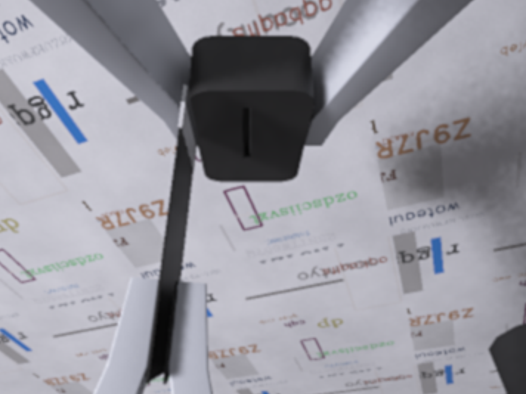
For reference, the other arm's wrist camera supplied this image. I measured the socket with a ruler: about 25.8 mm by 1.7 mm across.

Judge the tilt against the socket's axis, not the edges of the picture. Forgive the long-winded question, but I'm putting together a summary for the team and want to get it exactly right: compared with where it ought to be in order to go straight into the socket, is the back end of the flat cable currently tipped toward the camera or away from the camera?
Away
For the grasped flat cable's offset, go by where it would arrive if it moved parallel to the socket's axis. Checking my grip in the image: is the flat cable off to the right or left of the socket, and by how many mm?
Left, 14.2 mm
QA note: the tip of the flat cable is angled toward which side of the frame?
Right
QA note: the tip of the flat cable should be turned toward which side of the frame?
Left
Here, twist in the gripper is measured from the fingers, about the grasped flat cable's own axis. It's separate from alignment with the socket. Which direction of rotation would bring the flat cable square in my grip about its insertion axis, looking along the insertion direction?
Clockwise
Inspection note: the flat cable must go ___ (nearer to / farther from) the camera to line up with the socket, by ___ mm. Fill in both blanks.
Farther from, 11.7 mm
